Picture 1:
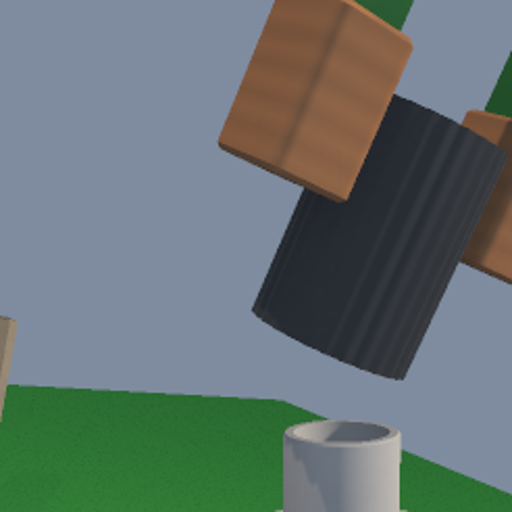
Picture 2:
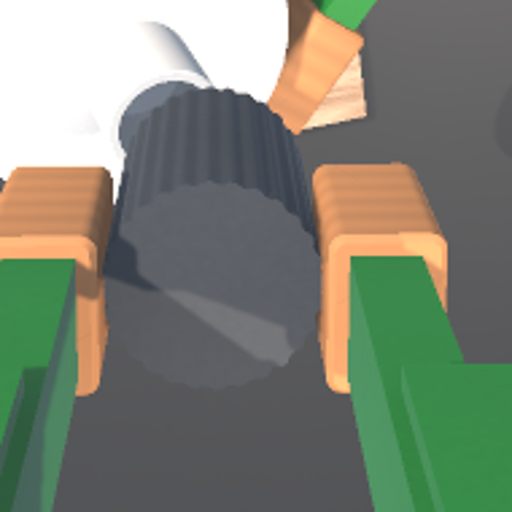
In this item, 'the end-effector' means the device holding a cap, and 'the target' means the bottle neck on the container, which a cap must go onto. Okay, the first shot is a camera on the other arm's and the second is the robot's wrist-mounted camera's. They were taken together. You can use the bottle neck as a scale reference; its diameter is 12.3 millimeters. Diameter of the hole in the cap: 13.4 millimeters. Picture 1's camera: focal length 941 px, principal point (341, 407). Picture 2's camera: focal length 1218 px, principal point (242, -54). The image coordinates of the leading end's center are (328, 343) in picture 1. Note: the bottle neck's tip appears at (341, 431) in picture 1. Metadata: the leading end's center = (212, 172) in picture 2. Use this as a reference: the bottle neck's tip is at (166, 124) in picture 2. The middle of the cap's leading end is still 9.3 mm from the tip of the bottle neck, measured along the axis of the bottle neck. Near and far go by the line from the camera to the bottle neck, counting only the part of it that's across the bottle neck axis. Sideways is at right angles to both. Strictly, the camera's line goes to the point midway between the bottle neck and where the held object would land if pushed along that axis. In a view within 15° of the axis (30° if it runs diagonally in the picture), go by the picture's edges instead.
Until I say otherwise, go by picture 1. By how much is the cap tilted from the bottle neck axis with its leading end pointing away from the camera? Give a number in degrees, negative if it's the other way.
0
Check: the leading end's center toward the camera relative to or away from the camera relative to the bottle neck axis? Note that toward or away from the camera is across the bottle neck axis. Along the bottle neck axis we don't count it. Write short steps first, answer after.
Picture 1: leading end at (328, 343), bottle neck at (341, 431)
Picture 2: leading end at (212, 172), bottle neck at (166, 124)
Let g be the gap along the axis, d the offset away from picture 1's camera, and s the offset to the right in picture 1
s ≈ -1.4 mm
In picture 1 it looks 8.8 mm out along the axis: 0.98 g + 0.21 d = 8.8
In picture 2 it looks 1.4 mm across the axis (right is positive): -0.87 d - 0.49 s = 1.4
Solving: g = 9.2 mm, d = -0.8 mm
=> toward
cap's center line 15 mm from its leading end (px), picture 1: (390, 205)
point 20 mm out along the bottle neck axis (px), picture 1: (341, 235)
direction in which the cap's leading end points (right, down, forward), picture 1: [-0.41, 0.89, 0.18]
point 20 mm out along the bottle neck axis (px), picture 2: (237, 244)
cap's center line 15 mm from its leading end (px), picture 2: (212, 239)
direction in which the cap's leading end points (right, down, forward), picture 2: [-0.02, -0.18, 0.98]
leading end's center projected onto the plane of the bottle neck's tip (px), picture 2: (182, 122)
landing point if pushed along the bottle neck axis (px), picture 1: (328, 433)
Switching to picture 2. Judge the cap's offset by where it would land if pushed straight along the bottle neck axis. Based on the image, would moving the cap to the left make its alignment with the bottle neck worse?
No
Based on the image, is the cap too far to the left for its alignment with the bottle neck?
No
